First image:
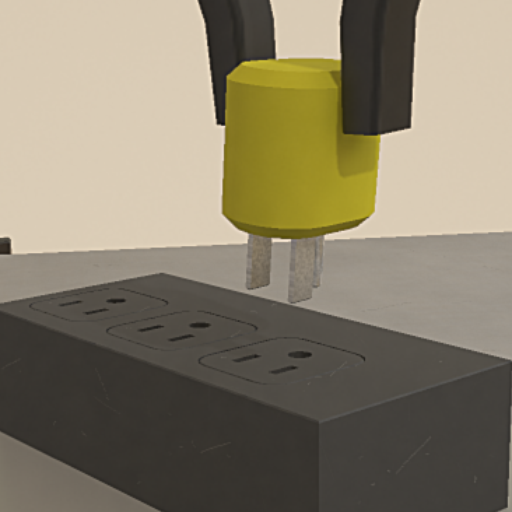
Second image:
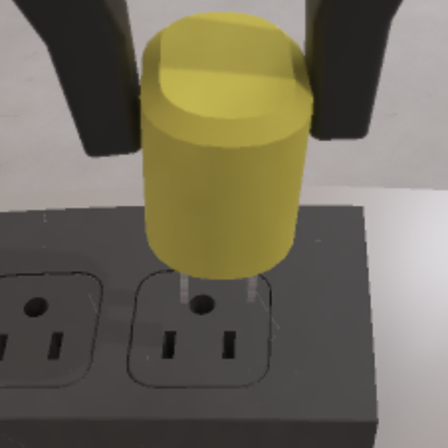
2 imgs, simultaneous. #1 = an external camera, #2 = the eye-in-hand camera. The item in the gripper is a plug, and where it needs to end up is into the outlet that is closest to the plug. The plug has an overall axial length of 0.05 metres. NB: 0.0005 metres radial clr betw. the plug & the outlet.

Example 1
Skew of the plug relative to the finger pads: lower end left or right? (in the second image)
left

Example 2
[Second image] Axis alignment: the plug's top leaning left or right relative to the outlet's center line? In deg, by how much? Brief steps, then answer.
Lower end at (215, 271)
50 mm back along its center line: (226, 60)
If it were straight, that would be at (197, 60)
The difference has a component of 28.9 px right
At about 6.5 px/mm, that's 28.9 / 6.5 = 4.4 mm
Its top leans asin(4.4 / 50) = 5° that way, so its lower end points left
So: 5° right

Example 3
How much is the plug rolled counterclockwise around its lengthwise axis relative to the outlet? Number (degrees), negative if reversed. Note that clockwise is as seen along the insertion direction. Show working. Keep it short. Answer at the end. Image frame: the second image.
Across its lower end, its midline runs from (179, 272) to (251, 271)
Matched to the outlet, that would run from (179, 269) to (251, 273)
So it's rolled about 5° counterclockwise
So: 5
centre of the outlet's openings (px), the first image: (281, 359)
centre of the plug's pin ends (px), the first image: (293, 289)
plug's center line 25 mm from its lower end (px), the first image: (300, 180)
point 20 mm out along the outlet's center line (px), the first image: (280, 275)
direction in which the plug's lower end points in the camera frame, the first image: [-0.04, 0.95, 0.30]
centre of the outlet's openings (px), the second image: (200, 325)
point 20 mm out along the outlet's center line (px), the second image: (192, 262)
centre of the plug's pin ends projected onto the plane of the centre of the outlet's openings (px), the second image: (220, 325)
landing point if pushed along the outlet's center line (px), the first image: (294, 363)
